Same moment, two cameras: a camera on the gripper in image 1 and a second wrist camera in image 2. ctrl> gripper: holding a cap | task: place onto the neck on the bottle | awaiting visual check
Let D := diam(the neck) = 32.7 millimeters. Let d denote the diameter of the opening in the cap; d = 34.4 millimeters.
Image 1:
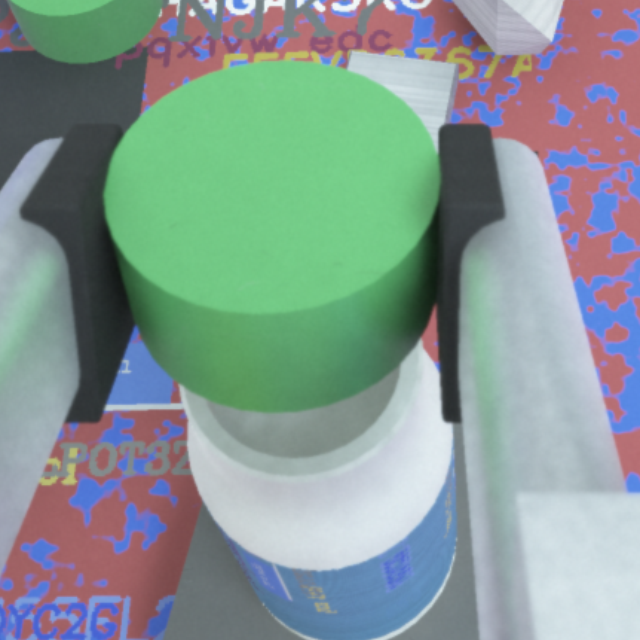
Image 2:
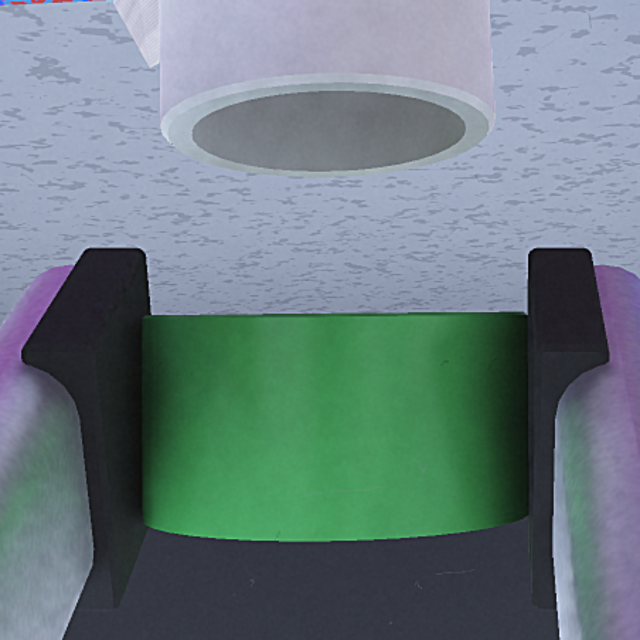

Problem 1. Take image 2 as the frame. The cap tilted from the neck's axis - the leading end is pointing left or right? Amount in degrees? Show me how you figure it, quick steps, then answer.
Leading end at (337, 313)
10 mm back along its center line: (337, 416)
If it were straight, that would be at (340, 415)
The difference has a component of 2.5 px left
At about 10.35 px/mm, that's 2.5 / 10.35 = 0.2 mm
Its tail end leans asin(0.2 / 10) = 1° that way, so its leading end points right
Final answer: 1° right

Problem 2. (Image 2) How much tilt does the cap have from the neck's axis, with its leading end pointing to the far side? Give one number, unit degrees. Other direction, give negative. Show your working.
Leading end at (337, 313)
10 mm back along its center line: (337, 416)
If it were straight, that would be at (340, 415)
The difference has a component of 2.1 px to the far side
At about 1.19 px/mm, that's 2.1 / 1.19 = 1.8 mm
Its tail end leans asin(1.8 / 10) = 10° that way, so its leading end points to the near side
Final answer: -10

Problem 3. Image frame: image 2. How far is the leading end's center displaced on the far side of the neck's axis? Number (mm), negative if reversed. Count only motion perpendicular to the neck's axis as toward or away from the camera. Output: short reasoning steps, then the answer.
Image 2: leading end at (337, 313), neck at (330, 134)
Image 1: leading end at (285, 280), neck at (300, 359)
Let g be the gap along the axis, d the offset away from image 2's camera, and s the offset to the right in image 2
s ≈ 0.1 mm
In image 2 it looks 17.4 mm out along the axis: 0.96 g + 0.29 d = 17.4
In image 1 it looks 9.6 mm out along the axis: 0.41 g + 0.85 d + 0.34 s = 9.6
Solving: g = 17.2 mm, d = 2.9 mm
Final answer: 2.9

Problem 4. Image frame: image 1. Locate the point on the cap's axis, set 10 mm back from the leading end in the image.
(279, 228)

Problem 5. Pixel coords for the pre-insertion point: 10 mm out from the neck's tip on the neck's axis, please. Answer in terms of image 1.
(291, 327)

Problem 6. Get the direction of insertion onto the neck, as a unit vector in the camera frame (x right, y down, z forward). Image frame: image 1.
[0.05, 0.55, 0.83]

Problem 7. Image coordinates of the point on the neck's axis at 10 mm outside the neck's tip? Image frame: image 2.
(333, 233)

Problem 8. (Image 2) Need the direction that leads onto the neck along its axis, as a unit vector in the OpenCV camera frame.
[-0.05, -0.98, 0.21]

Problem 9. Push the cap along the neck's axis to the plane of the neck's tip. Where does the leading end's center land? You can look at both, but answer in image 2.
(331, 142)

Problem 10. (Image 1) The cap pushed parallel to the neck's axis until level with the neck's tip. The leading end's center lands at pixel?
(301, 339)

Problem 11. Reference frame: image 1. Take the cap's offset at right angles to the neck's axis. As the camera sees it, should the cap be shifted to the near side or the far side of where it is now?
the near side

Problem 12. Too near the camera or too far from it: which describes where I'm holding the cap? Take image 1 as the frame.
Too far from it.
